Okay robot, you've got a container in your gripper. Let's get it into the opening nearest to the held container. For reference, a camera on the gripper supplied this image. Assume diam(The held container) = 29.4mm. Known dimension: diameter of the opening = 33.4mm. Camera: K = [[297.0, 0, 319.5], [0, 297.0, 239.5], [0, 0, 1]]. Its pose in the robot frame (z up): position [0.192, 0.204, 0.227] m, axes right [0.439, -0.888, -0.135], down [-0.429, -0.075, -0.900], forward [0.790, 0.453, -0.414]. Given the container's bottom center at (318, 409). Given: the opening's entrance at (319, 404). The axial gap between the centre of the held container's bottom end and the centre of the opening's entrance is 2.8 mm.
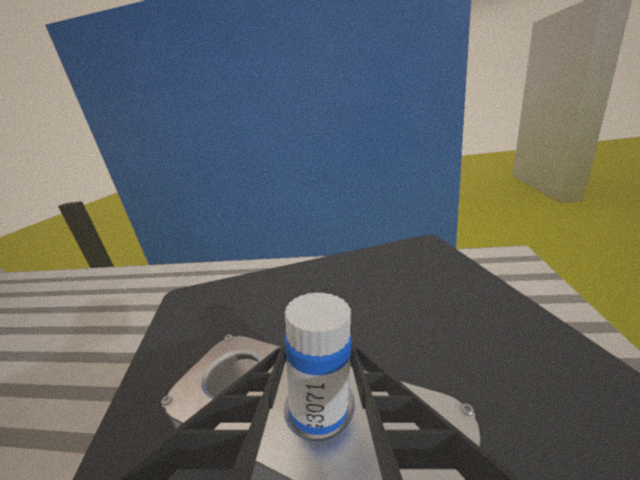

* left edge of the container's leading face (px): (293, 413)
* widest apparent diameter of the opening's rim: 65 px
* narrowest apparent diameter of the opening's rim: 58 px
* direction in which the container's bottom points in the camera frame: [0.00, 0.93, 0.38]
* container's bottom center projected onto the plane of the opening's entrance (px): (319, 412)
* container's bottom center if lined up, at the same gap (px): (318, 400)
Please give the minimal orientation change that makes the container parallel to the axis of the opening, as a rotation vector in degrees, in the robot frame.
[-6, -6, 0]
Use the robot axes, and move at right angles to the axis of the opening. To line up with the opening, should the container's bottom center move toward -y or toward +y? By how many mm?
+y, 2.1 mm
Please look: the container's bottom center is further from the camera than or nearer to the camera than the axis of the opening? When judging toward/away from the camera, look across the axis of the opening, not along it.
nearer
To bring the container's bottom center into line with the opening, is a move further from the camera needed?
yes
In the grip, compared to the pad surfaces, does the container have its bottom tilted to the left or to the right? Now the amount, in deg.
0°
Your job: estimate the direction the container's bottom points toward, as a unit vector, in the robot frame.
[-0.10, 0.10, -0.99]
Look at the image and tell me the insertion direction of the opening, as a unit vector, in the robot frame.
[0.00, 0.00, -1.00]
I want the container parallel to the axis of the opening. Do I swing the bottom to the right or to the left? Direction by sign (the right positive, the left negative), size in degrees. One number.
8
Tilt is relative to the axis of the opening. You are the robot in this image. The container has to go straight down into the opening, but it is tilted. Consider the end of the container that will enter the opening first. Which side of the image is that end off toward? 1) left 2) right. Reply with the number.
1
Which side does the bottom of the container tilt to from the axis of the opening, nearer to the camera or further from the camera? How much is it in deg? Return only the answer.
nearer, 1°
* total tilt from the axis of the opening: 8°
